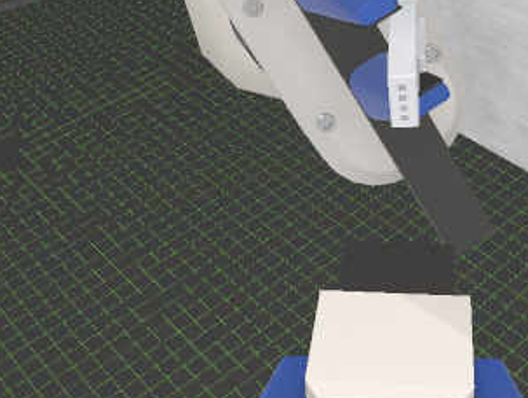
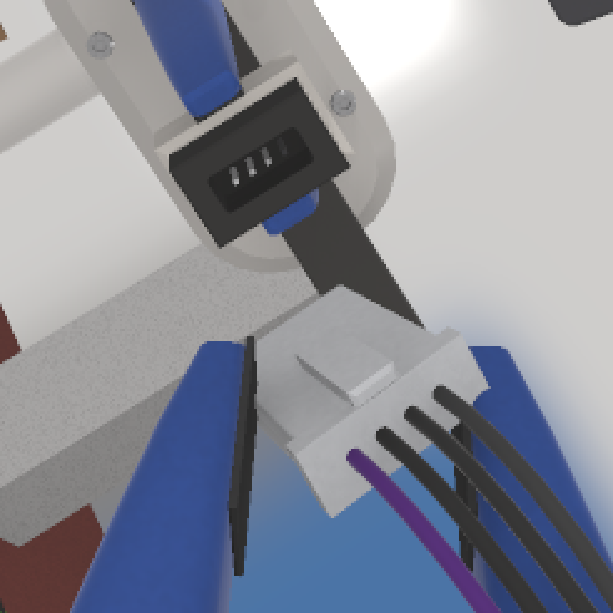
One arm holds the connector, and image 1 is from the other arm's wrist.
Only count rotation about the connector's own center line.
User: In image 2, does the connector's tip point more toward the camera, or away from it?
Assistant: Away
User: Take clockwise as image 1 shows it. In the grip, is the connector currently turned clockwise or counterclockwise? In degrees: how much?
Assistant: 30° clockwise
